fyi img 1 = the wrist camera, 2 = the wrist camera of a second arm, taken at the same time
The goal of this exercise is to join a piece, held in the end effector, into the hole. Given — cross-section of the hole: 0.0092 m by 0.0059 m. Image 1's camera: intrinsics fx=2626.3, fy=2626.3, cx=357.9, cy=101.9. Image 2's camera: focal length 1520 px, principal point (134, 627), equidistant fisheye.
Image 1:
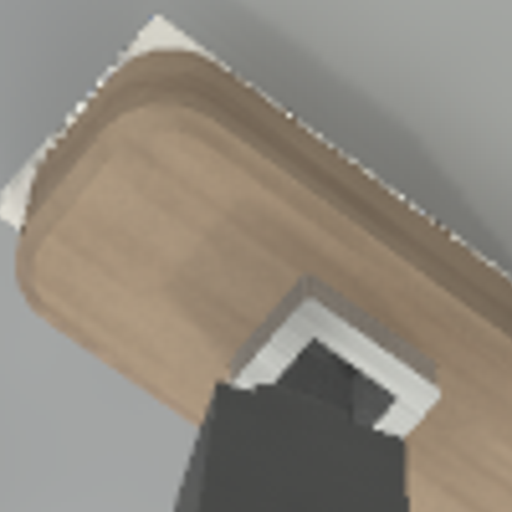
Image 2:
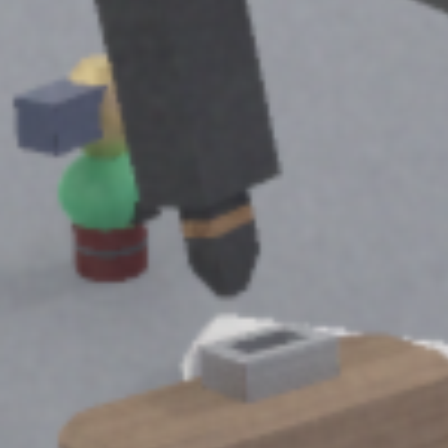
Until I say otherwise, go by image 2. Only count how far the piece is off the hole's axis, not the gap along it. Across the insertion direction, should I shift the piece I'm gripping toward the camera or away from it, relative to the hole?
I should shift it away from the camera.

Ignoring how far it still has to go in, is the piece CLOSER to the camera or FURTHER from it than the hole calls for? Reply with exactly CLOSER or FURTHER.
CLOSER

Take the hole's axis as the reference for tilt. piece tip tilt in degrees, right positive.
4

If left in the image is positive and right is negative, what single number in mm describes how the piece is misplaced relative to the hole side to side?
+4 mm

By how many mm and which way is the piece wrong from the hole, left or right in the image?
4 mm left
